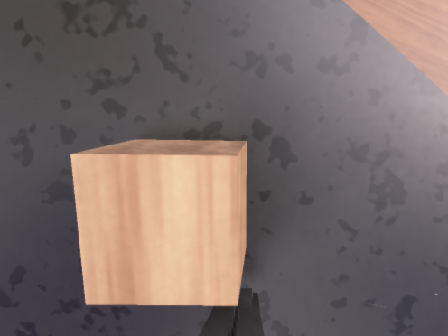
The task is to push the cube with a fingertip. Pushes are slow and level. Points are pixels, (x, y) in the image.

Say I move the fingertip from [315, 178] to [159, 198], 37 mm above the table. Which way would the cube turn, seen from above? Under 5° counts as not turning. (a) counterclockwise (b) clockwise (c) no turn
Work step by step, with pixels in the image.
In the image, it goes mostly left.
The center of mass is at [178, 210]. Projected to the push's height, it's at [167, 222].
The push's line passes above the center of mass.
Pushing left, above the center of mass, turns it counterclockwise.
Answer: a
